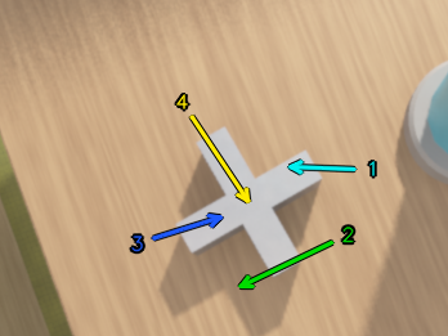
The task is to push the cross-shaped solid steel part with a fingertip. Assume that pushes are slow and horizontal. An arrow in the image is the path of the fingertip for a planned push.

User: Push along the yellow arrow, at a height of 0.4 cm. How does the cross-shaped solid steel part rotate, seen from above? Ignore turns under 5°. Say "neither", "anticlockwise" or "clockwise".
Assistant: neither
